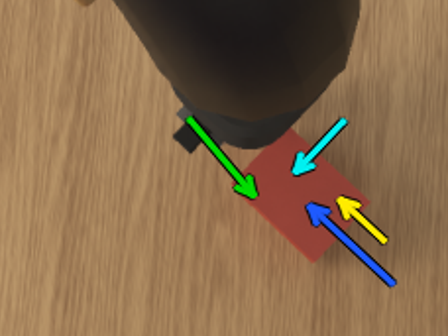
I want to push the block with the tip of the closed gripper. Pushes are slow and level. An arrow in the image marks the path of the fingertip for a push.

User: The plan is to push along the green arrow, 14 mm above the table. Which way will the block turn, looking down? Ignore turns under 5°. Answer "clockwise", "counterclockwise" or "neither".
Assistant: counterclockwise
